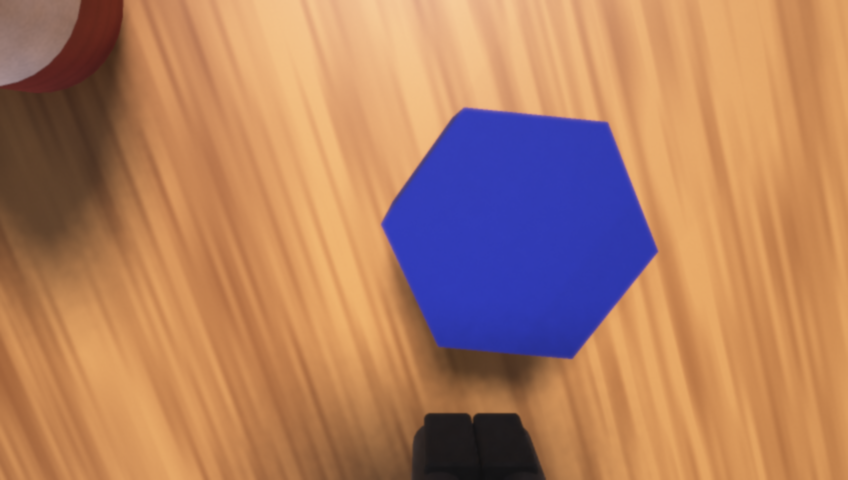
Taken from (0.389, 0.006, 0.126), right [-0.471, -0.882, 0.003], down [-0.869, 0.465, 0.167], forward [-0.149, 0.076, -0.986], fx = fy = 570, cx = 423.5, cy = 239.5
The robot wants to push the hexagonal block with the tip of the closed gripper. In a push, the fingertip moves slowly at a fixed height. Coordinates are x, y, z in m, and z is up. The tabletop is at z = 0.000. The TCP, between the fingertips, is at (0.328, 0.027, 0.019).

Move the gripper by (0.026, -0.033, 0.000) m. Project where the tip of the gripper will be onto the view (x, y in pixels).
(561, 276)

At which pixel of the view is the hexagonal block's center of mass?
(504, 222)

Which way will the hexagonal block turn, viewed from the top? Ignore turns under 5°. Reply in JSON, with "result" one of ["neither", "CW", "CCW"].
{"result": "CCW"}
